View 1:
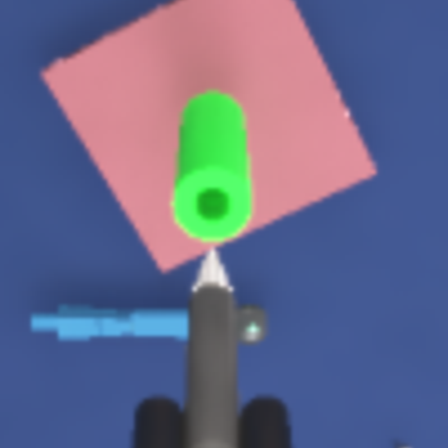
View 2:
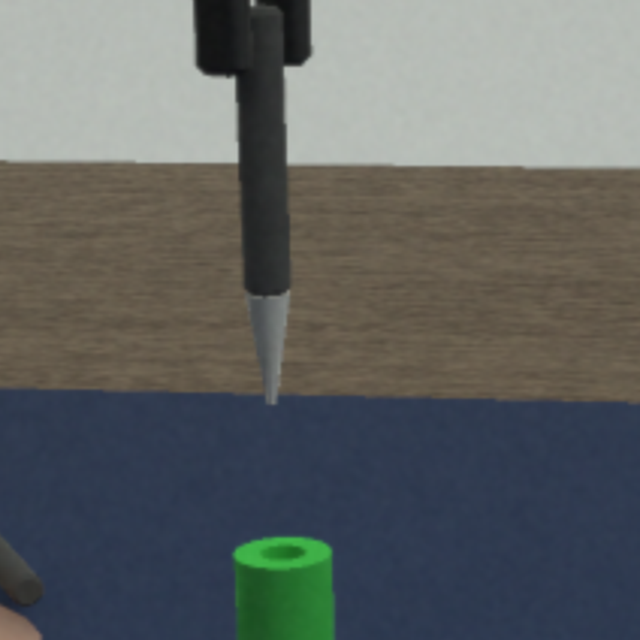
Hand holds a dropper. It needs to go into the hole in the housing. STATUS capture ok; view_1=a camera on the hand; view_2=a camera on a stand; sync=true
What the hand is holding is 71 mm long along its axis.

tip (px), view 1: (211, 253)
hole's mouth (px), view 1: (212, 204)
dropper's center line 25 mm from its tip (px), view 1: (211, 312)
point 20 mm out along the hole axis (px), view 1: (212, 241)
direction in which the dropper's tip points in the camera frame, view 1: [0.00, -0.54, 0.84]
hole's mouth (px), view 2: (282, 552)
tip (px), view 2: (271, 404)
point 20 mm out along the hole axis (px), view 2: (279, 448)
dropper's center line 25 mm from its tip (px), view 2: (266, 269)
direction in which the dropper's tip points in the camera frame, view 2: [0.01, 0.96, 0.29]
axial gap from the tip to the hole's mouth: 28 mm
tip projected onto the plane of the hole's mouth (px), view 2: (276, 551)
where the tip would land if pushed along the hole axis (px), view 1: (211, 199)
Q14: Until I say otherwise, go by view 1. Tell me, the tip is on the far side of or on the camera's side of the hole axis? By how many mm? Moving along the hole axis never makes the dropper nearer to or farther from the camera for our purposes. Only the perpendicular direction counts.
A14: 1 mm to the camera's side
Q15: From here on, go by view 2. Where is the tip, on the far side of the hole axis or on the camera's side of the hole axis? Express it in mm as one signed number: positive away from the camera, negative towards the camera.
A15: 1
